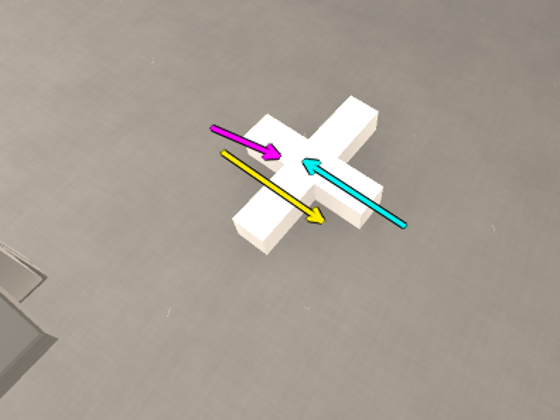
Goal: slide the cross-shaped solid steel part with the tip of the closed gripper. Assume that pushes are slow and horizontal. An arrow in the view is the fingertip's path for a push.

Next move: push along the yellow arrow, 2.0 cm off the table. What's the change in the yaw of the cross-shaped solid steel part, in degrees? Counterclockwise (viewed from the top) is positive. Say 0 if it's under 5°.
42

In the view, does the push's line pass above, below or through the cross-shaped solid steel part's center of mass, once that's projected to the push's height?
Below it

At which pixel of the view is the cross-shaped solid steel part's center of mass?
(311, 169)

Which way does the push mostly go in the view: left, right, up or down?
right

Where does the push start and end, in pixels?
From (223, 152) to (321, 220)
